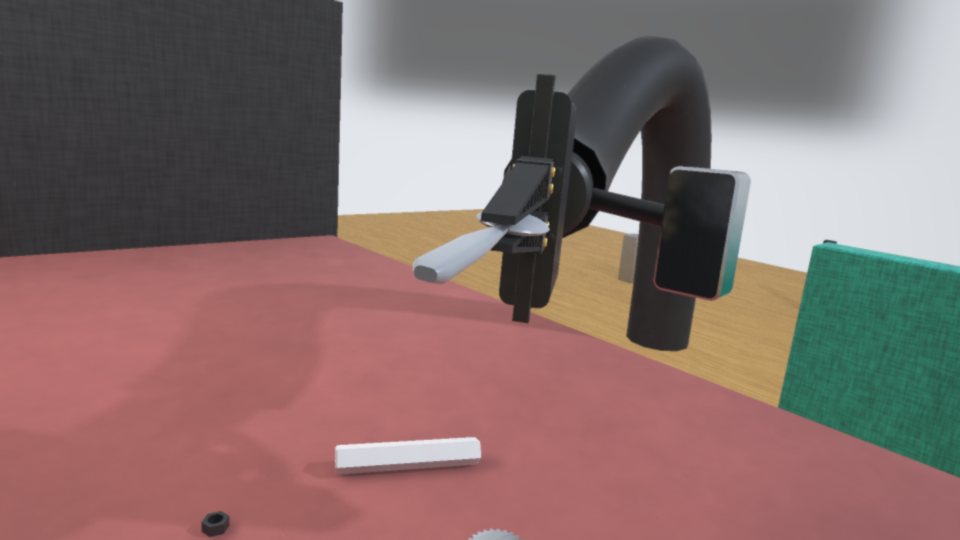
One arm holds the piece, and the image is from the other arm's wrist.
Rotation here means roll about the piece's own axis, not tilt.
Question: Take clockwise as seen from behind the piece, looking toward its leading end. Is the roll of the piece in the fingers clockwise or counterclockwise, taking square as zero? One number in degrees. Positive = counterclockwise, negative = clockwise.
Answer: 7
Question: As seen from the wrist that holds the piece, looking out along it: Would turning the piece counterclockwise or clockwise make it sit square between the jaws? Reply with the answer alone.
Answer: clockwise
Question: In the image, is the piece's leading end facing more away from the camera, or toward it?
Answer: toward
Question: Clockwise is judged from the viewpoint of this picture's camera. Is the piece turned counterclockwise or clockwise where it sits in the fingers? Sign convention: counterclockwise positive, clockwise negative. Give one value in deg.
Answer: -7
